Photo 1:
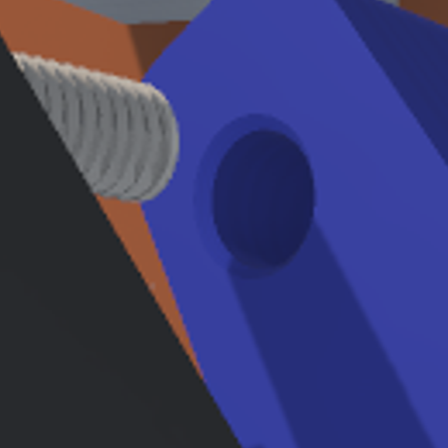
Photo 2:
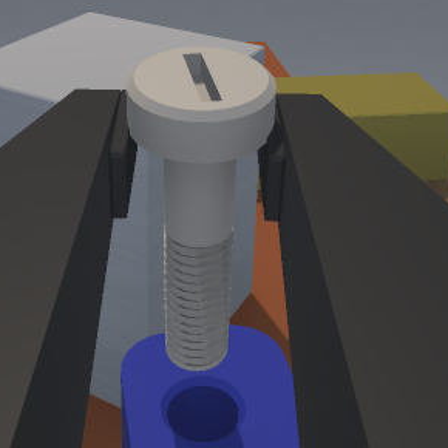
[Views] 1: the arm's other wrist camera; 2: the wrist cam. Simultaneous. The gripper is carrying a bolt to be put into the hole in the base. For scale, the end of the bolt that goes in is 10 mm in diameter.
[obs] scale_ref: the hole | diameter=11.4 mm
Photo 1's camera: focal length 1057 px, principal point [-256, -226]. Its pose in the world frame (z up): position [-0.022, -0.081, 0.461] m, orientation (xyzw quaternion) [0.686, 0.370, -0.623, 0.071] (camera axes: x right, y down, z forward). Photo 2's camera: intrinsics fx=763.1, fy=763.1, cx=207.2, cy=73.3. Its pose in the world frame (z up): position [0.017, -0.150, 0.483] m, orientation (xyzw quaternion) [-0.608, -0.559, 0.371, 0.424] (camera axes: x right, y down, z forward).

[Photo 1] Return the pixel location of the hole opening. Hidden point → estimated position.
[250, 193]
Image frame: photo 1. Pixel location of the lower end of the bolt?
[139, 142]
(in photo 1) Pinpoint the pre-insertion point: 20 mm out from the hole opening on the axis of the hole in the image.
[51, 124]
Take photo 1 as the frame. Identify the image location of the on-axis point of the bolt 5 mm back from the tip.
[91, 131]
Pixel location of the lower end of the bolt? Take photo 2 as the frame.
[196, 347]
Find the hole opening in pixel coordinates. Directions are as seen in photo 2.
[203, 407]
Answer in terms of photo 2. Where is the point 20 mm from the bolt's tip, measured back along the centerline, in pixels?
[198, 246]
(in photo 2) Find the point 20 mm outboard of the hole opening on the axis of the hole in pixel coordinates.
[206, 303]
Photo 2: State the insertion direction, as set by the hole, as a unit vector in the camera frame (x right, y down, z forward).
[-0.02, 0.93, 0.37]
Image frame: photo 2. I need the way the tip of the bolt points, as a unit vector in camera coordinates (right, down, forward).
[-0.02, 0.88, 0.47]
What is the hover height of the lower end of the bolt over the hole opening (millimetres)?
9.9
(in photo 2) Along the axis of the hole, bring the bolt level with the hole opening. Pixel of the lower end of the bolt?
[195, 396]
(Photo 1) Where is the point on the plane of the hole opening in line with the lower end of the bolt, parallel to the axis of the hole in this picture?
[233, 175]
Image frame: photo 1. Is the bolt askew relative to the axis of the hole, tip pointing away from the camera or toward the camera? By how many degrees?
4 degrees away
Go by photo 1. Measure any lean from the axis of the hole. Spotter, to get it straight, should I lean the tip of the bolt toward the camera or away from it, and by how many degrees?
Toward the camera, 4°
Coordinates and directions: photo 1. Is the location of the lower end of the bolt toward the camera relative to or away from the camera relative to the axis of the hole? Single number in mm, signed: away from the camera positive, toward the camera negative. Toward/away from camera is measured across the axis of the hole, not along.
2.3
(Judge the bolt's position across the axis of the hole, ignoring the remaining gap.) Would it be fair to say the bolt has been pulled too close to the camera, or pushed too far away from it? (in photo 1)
pushed
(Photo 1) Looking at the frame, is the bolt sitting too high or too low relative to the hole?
Too high
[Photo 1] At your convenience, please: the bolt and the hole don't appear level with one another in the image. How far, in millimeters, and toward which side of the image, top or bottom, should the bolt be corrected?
Toward the bottom, 1.0 mm
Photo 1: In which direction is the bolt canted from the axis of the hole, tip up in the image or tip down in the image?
up
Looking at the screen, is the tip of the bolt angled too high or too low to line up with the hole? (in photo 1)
Too high
